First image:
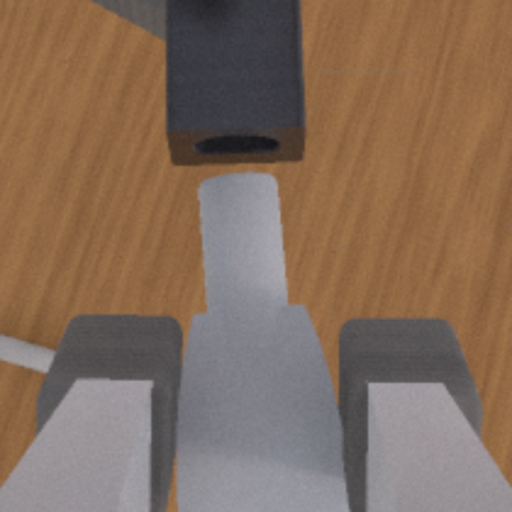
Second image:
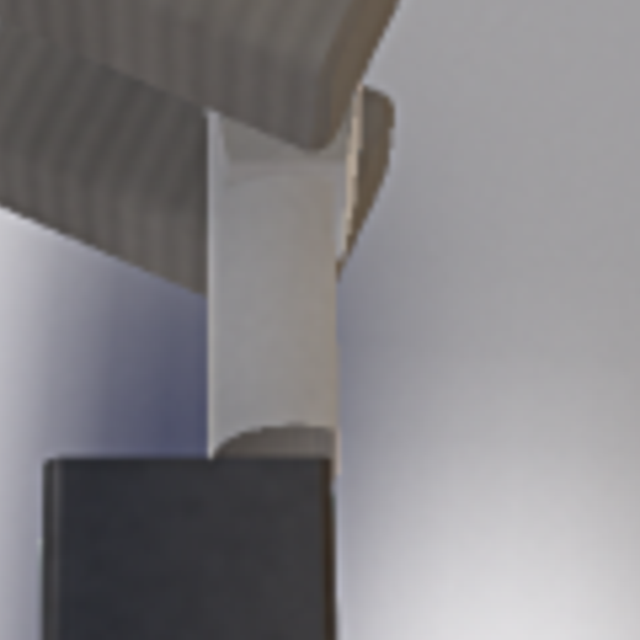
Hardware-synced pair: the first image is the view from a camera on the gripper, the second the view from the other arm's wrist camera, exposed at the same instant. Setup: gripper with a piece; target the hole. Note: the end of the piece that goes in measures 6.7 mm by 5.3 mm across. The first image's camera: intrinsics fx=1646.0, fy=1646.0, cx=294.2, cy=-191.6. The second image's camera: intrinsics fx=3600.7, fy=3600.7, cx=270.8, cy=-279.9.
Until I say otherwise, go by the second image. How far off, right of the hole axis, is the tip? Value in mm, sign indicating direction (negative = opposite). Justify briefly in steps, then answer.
Tip at (291, 457), hole at (188, 504)
Gap along the axis ≈ 1.9 mm
Pushed straight in, it lands at (292, 503)
Its miss has a component of 103.5 px right
Scale that way ≈ 24.93 px/mm
Offset = 103.5 / 24.93 = 4.2 mm
So: 4.2
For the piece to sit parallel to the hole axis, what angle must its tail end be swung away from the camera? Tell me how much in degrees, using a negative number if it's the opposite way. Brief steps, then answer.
Tip at (291, 457)
10 mm back along its center line: (287, 233)
If it were straight, that would be at (286, 227)
The difference has a component of 5.5 px away from the camera
At about 9.54 px/mm, that's 5.5 / 9.54 = 0.6 mm
Its tail end leans asin(0.6 / 10) = 3° that way, so its tip points towards the camera
So: -3
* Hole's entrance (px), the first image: (236, 146)
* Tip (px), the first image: (237, 182)
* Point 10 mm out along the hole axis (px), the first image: (239, 268)
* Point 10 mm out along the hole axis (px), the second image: (187, 272)
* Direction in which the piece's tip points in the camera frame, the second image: [0.01, 0.82, -0.57]
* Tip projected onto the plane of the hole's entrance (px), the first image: (237, 159)
